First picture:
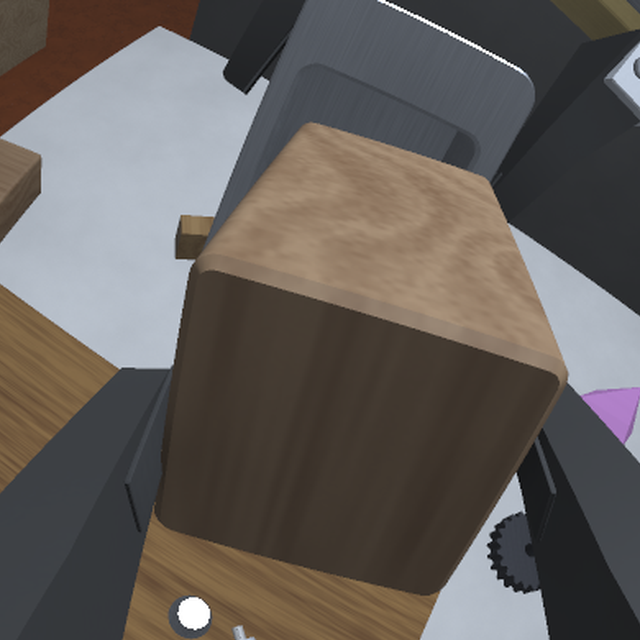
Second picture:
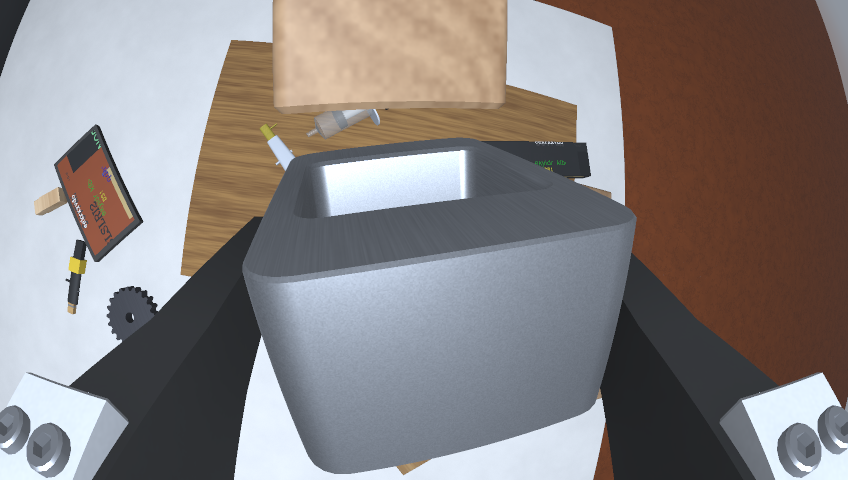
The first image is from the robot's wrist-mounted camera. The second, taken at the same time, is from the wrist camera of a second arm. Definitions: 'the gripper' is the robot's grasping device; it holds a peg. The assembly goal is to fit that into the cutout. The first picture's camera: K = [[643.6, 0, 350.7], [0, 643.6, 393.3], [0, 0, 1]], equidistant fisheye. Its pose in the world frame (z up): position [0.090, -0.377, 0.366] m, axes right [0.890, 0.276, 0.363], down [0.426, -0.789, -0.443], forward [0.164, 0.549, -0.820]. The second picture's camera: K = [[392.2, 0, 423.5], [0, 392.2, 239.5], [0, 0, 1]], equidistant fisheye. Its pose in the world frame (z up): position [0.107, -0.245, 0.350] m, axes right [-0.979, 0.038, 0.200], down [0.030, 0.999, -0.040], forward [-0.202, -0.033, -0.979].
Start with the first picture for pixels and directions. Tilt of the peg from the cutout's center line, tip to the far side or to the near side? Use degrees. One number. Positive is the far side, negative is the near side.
+1
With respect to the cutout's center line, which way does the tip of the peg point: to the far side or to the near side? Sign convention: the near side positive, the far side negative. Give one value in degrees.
-1
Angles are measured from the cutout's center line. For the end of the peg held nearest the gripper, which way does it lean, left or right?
left
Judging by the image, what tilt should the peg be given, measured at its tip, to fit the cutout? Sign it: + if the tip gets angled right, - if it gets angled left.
-4°
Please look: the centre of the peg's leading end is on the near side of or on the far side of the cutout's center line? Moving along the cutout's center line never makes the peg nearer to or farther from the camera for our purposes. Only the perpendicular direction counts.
far side
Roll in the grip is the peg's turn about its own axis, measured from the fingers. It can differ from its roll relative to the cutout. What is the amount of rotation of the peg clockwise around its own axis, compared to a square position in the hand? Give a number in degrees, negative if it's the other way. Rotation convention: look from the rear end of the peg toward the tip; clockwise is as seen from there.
+15
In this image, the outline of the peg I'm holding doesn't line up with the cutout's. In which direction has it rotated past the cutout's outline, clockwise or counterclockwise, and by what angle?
Counterclockwise, 8°.
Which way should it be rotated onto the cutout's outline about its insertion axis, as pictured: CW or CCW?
CW
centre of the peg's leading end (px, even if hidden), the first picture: (369, 235)
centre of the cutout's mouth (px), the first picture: (355, 184)
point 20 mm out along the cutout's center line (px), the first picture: (356, 212)
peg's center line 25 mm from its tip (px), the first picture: (362, 284)
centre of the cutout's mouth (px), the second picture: (409, 170)
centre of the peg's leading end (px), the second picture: (372, 105)
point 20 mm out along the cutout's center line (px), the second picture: (402, 72)
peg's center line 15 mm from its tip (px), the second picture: (372, 34)
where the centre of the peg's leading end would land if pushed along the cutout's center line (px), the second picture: (378, 168)
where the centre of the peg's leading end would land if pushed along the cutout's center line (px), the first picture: (368, 214)
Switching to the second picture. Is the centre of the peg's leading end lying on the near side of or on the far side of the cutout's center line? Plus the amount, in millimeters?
5 mm to the far side
